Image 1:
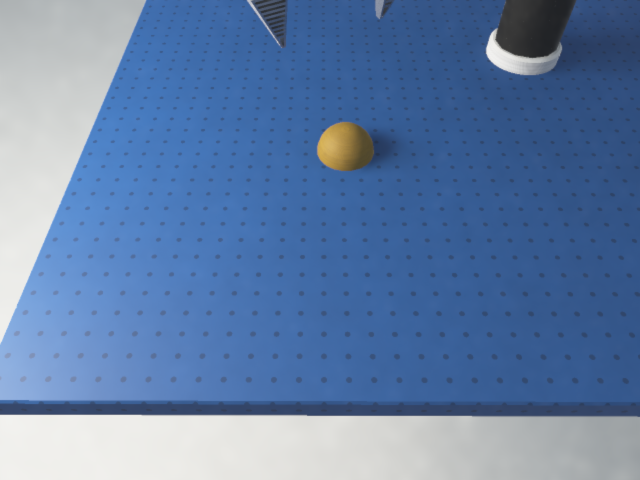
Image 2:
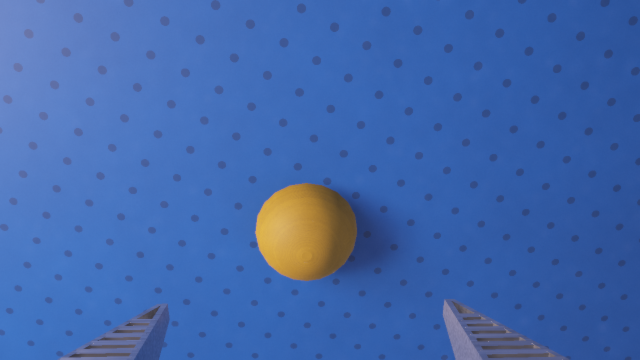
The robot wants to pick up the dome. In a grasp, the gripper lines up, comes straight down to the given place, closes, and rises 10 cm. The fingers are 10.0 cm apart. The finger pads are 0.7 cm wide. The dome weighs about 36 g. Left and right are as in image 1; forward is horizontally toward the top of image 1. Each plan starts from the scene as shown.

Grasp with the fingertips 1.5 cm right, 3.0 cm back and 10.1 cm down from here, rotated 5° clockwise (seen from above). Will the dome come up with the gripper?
No

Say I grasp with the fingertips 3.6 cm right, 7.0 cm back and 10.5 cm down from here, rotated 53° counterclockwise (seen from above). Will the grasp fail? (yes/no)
yes

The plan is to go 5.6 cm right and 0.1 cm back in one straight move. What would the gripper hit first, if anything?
Nothing

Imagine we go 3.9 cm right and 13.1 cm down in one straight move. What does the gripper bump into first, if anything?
The dome

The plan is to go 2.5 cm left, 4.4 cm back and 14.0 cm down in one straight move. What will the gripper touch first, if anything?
The dome
